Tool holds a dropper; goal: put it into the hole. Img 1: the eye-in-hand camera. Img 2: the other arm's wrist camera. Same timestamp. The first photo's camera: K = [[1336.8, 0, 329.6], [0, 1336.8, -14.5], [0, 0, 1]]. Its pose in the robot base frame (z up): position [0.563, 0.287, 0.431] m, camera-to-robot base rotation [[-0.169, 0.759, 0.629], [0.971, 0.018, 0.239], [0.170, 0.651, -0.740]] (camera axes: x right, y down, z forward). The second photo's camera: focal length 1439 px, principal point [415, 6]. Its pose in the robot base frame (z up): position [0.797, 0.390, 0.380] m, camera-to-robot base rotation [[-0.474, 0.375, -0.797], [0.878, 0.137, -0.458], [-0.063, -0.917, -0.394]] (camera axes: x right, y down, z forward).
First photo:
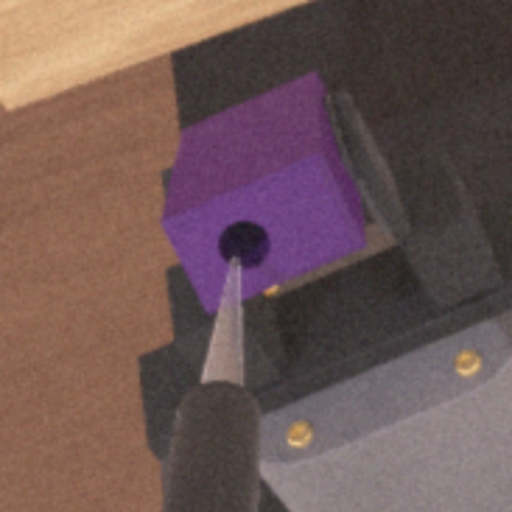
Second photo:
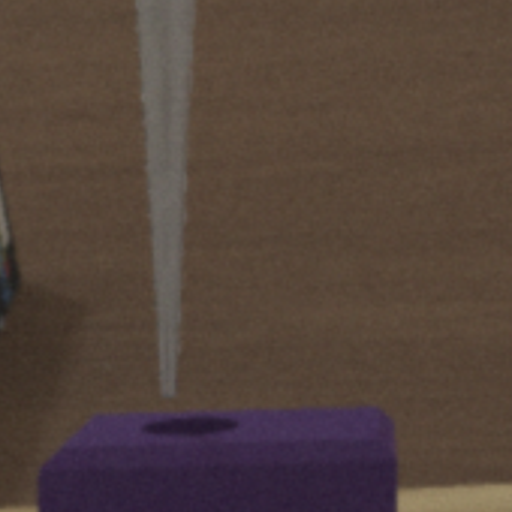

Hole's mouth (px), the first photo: [244, 245]
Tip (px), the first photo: [235, 260]
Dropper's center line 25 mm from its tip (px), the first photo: [227, 340]
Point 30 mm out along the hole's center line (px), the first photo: [236, 339]
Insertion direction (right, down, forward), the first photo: [-0.03, -0.22, 0.97]
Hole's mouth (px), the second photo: [191, 426]
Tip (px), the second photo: [169, 395]
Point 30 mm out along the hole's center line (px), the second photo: [189, 62]
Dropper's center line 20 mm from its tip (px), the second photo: [166, 151]
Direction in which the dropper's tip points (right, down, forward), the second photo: [0.03, 0.99, -0.10]
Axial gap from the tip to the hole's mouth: 0.3 cm
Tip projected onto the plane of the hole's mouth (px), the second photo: [169, 428]
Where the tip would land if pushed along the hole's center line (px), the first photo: [236, 253]

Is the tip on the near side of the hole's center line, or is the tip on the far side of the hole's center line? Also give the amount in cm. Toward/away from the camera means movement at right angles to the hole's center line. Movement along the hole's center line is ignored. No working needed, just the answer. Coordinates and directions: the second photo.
0.0 cm

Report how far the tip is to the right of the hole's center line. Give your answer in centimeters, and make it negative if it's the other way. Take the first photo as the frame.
-0.1
